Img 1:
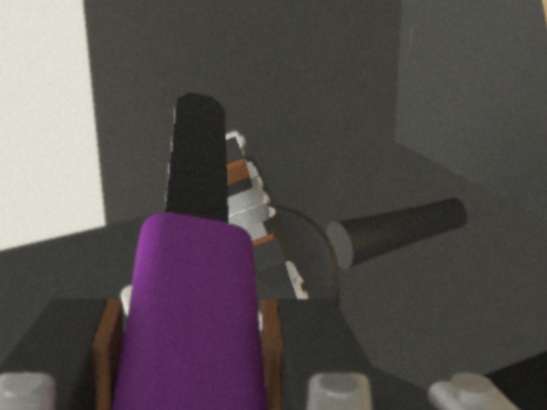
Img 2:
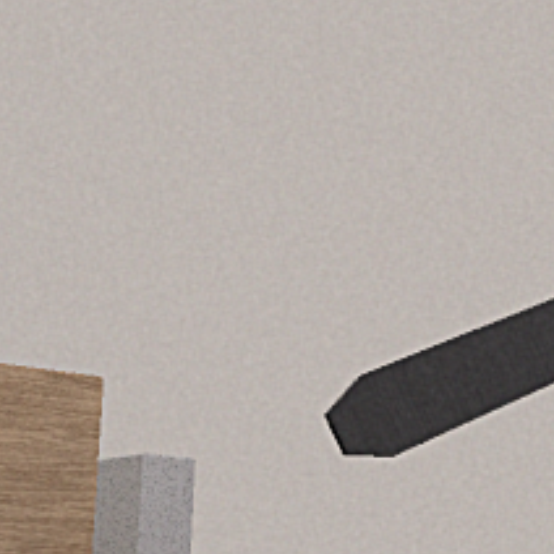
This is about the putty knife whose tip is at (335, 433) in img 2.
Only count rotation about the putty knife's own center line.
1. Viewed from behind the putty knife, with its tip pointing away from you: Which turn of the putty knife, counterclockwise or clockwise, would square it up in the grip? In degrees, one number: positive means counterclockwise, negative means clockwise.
+12.5
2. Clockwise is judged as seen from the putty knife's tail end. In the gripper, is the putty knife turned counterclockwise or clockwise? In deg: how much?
clockwise, 12.5°
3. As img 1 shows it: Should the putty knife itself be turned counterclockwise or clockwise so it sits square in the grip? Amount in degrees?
counterclockwise, 12.5°
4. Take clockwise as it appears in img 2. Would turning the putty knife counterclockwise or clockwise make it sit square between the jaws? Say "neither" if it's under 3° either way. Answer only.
clockwise
